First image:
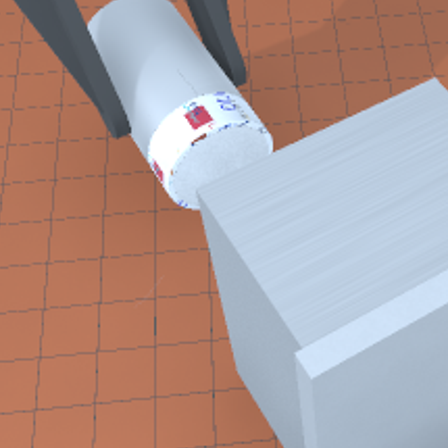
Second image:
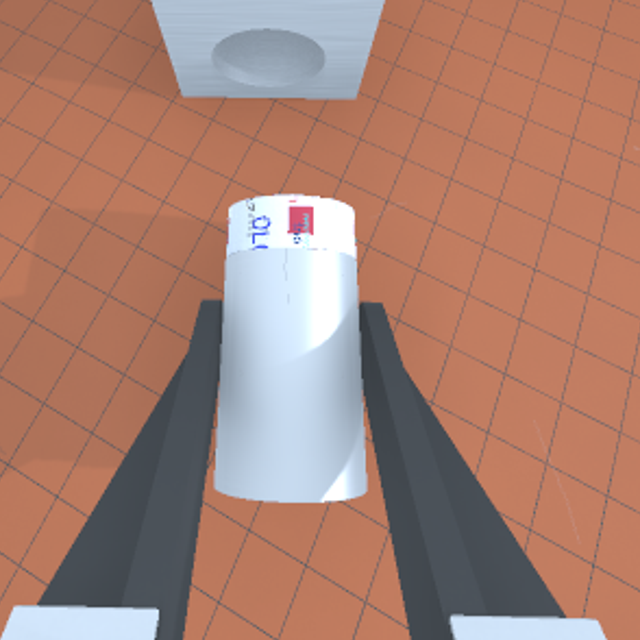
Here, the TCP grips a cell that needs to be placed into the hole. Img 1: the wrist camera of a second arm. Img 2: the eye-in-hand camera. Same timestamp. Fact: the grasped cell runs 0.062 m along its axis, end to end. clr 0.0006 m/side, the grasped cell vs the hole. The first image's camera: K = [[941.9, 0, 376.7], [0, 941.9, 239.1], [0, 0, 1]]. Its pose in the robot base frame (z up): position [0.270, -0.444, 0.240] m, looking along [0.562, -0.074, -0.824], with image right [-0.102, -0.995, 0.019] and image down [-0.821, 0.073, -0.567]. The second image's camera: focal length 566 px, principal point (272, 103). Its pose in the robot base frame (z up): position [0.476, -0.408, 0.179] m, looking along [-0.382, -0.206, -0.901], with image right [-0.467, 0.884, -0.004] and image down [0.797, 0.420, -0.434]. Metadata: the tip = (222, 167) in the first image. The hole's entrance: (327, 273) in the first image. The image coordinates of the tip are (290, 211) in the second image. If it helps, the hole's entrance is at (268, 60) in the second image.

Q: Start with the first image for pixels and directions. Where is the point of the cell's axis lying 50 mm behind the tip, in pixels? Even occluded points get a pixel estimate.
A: (146, 59)
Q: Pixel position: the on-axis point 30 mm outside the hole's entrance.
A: (271, 195)
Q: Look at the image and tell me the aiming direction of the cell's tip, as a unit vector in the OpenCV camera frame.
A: [0.54, 0.70, -0.47]
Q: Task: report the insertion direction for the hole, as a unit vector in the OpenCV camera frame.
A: [0.54, 0.70, -0.47]
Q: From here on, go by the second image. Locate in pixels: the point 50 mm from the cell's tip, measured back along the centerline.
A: (290, 430)
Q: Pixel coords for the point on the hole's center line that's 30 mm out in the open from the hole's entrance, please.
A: (266, 154)
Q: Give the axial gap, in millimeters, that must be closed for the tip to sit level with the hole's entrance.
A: 46.0 mm
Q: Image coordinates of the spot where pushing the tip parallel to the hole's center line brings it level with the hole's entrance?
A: (291, 60)
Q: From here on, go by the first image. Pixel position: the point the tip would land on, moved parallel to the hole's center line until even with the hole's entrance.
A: (304, 285)
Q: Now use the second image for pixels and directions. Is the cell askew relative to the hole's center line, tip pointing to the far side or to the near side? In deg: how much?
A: 0°
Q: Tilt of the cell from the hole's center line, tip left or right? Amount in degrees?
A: 0°
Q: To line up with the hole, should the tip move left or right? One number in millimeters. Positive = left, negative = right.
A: 6.9
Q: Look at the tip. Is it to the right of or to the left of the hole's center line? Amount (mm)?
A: Right, 6.9 mm
